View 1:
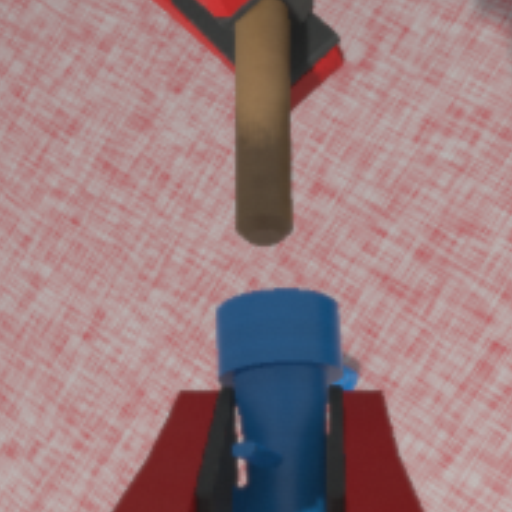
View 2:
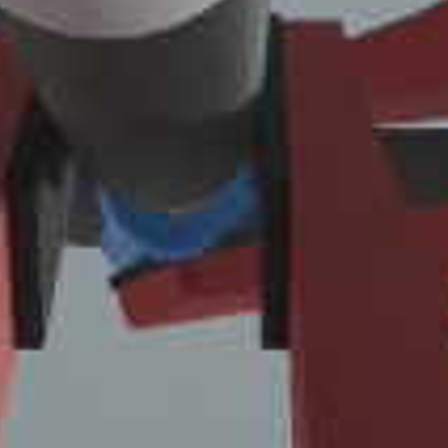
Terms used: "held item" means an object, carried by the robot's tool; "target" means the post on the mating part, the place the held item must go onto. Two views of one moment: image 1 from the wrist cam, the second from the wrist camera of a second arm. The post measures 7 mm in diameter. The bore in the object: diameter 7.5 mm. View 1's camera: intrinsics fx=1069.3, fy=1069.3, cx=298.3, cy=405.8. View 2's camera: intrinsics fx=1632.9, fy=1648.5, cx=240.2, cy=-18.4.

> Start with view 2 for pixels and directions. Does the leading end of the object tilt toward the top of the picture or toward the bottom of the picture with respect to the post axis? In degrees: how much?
0.3 degrees up
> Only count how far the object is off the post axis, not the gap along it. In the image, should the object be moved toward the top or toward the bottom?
Bottom
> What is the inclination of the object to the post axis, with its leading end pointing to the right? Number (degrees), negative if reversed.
6.6
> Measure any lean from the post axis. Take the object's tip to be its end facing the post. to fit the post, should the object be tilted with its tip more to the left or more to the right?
left
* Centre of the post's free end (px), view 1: [264, 238]
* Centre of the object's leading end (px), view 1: [277, 308]
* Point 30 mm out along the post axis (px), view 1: [267, 479]
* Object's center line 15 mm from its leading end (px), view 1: [283, 433]
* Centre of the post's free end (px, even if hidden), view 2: [176, 179]
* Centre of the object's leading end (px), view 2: [176, 178]
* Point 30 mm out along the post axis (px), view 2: [184, 215]
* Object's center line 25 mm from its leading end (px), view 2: [157, 208]
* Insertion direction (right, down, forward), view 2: [0.01, -0.25, -0.97]
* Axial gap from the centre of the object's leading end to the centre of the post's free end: 9.3 mm
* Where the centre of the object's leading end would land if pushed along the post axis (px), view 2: [173, 164]
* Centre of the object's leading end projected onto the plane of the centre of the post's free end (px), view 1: [275, 237]
